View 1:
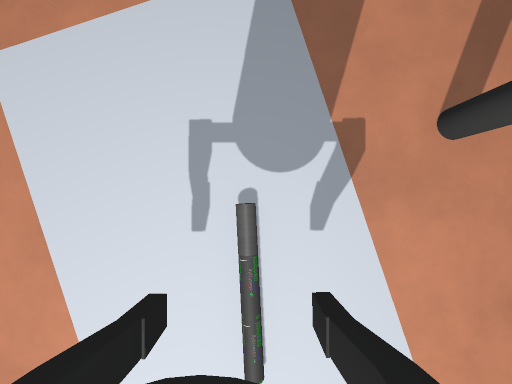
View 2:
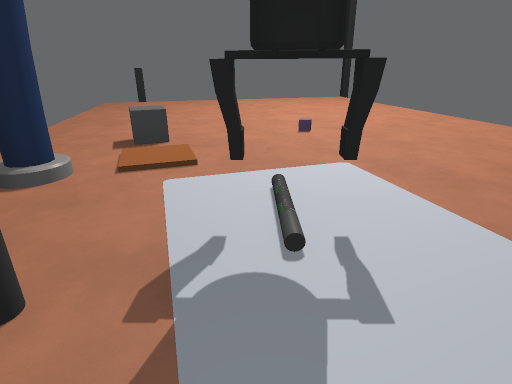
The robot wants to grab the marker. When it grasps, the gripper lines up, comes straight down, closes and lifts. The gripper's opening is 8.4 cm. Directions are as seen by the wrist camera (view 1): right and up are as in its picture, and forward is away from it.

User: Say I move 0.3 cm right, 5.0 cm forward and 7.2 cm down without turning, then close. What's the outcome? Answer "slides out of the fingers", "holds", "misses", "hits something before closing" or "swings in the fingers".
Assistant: holds

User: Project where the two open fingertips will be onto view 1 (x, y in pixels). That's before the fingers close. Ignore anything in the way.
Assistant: (196, 365) and (299, 364)

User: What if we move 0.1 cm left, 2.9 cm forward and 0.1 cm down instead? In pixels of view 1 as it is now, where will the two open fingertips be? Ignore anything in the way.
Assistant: (181, 289) and (299, 288)

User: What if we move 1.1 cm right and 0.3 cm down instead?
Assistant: (186, 315) and (331, 314)

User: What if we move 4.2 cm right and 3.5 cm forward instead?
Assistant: (242, 284) and (355, 283)

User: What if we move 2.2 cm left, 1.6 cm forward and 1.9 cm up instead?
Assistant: (143, 266) and (272, 265)

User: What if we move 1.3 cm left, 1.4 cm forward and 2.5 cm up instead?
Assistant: (155, 259) and (285, 258)

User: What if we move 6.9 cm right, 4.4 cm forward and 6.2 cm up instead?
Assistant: (278, 199) and (385, 198)

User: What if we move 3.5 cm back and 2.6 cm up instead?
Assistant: (133, 293) and (333, 291)
